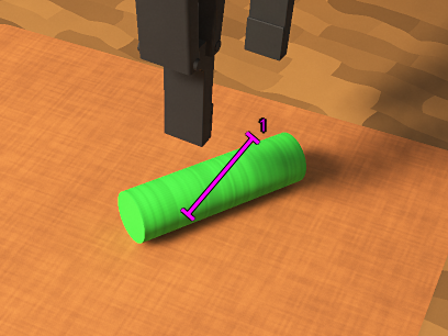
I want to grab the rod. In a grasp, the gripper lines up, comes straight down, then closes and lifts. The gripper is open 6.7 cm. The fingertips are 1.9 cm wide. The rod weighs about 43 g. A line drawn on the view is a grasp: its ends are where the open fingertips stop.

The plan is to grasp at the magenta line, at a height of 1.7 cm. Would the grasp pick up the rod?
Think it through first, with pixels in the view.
Open fingertips: (187, 214) and (252, 137)
Way in: a finger hits the rod at (170, 198).
Answer: No
